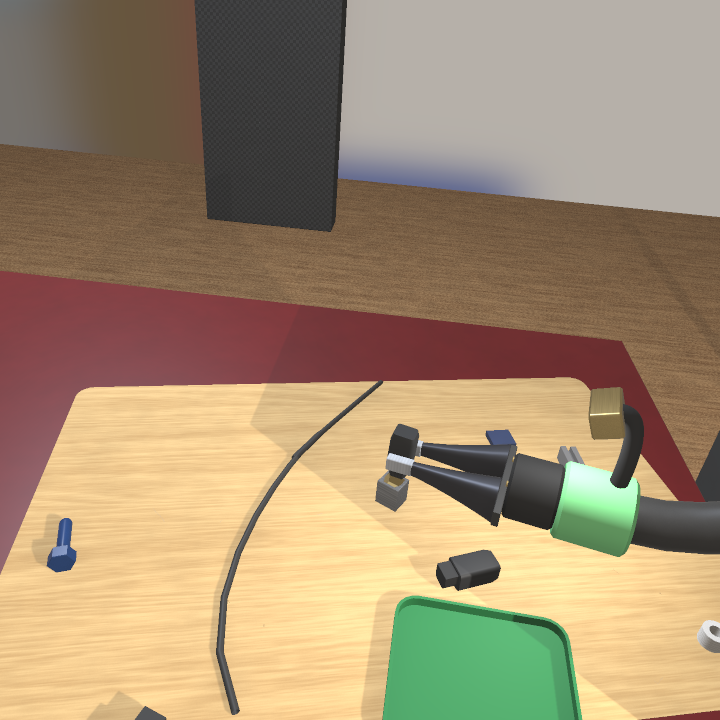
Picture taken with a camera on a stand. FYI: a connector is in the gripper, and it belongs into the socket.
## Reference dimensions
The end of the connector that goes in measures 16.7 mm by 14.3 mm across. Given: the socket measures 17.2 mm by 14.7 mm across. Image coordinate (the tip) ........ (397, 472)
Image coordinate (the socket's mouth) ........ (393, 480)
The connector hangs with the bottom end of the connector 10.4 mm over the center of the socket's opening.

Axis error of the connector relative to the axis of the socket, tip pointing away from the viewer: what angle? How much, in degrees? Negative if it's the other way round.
2
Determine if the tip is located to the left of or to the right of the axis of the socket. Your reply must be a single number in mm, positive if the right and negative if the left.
3.2
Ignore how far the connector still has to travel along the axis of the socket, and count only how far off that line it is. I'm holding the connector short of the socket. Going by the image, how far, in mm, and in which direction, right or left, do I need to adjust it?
3.2 mm, left
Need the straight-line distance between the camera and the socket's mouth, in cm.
58.7 cm
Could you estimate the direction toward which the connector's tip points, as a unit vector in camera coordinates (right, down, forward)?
[-0.11, 0.83, 0.55]
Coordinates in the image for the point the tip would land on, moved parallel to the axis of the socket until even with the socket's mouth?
(396, 481)
